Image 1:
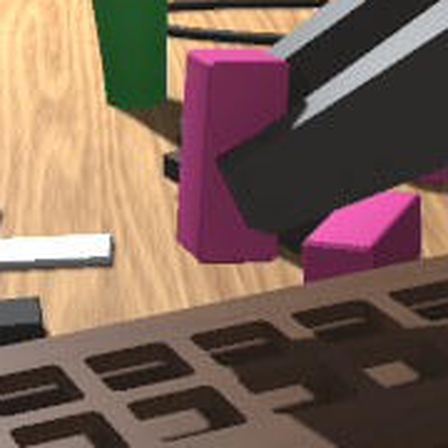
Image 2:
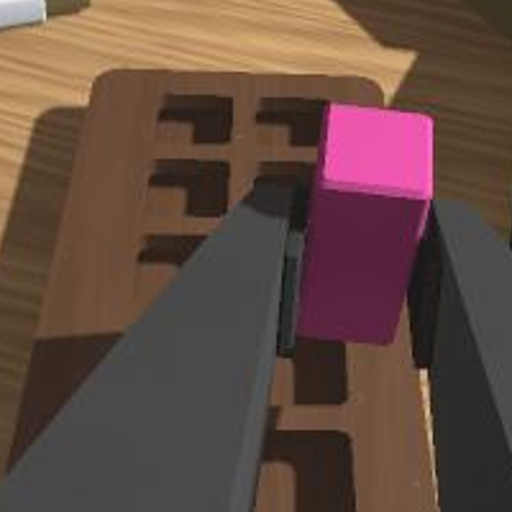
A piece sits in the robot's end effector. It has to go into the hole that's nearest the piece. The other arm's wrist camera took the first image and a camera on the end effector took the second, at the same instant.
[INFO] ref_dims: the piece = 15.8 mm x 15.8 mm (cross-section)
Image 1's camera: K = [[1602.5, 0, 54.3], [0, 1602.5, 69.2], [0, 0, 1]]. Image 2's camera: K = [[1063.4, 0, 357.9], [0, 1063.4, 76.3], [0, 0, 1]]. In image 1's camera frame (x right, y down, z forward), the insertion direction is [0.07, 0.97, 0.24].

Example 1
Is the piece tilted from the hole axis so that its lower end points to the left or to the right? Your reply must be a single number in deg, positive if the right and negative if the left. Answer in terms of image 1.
-6
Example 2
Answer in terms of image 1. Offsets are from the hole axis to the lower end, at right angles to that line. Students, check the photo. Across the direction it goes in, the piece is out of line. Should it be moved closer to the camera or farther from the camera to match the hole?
Closer
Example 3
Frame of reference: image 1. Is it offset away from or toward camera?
Away
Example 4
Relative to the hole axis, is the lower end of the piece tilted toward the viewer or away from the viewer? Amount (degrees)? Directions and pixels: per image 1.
4° toward
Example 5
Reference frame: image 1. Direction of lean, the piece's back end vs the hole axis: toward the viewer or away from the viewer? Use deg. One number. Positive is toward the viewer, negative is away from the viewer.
-4
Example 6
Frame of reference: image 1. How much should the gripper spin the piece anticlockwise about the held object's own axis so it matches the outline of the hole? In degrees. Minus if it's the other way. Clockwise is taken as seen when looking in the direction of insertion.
6
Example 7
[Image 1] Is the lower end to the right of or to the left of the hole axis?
Left
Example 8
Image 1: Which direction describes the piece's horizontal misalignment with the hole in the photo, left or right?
Left
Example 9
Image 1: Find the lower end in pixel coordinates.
[225, 252]
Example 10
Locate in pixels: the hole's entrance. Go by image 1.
[244, 342]
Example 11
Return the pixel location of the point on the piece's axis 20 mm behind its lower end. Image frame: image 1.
[231, 151]
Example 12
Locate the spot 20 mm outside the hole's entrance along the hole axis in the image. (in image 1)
[240, 244]
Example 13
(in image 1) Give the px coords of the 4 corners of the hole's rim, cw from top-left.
[186, 335], [265, 318], [305, 350], [223, 368]
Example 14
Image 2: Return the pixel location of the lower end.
[346, 302]
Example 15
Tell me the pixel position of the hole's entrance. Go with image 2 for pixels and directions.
[297, 363]
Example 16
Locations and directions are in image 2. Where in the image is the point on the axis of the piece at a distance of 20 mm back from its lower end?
[361, 228]
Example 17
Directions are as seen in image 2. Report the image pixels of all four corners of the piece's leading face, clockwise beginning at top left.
[307, 262], [390, 271], [387, 344], [300, 334]
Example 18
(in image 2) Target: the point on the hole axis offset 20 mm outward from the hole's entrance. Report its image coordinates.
[304, 285]
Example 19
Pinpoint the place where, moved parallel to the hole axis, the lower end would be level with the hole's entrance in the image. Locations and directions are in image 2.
[339, 363]
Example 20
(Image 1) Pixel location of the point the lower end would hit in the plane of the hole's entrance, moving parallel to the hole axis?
[229, 329]
